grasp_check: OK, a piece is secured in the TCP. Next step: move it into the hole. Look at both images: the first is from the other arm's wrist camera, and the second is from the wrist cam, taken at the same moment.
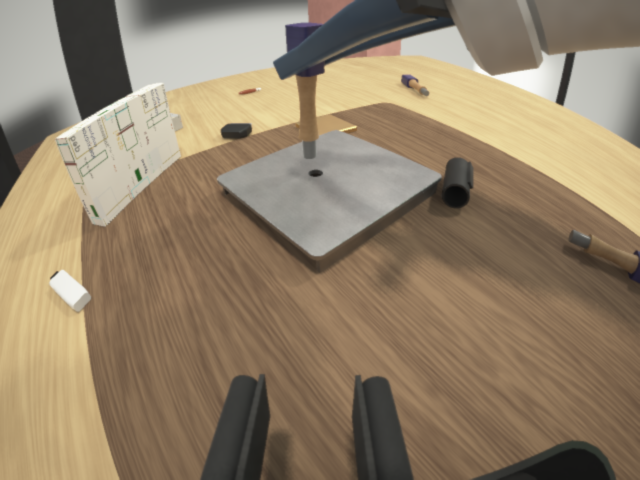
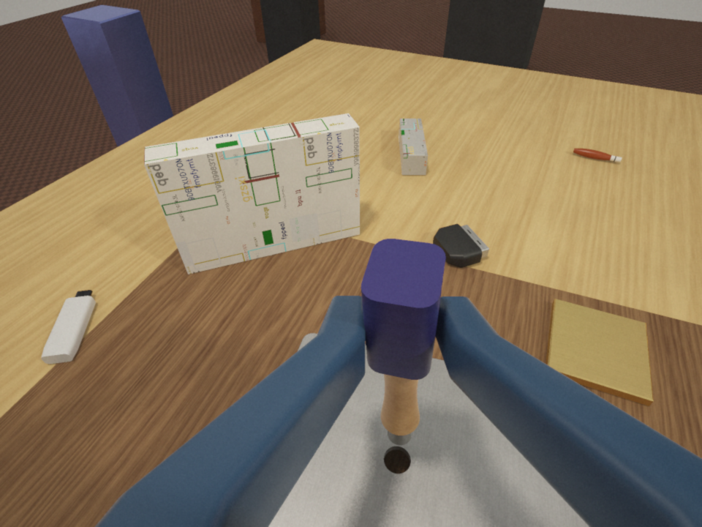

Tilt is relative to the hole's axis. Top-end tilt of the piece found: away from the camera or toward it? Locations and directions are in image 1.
The top end is tilted 4° toward the camera.

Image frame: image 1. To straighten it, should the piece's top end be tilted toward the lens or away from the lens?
Away from the lens, 4 degrees.

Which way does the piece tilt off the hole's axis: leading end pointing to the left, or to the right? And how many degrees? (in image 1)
0 degrees

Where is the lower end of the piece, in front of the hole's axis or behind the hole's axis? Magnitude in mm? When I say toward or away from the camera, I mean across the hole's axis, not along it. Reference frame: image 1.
Behind, 3 mm

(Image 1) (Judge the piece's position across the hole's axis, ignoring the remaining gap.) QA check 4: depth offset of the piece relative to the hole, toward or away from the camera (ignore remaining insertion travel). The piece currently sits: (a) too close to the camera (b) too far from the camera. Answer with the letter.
b
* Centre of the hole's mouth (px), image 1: (315, 173)
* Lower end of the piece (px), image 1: (309, 155)
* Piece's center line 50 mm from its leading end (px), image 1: (306, 85)
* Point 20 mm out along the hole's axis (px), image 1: (314, 146)
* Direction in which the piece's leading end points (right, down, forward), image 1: [0.02, 0.70, 0.71]
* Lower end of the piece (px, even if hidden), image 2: (399, 433)
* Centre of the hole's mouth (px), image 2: (397, 459)
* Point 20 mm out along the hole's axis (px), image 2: (400, 436)
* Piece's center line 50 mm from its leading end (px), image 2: (401, 361)
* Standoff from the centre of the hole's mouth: 12 mm
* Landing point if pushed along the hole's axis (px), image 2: (397, 447)
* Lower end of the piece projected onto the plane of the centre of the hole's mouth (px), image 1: (310, 171)
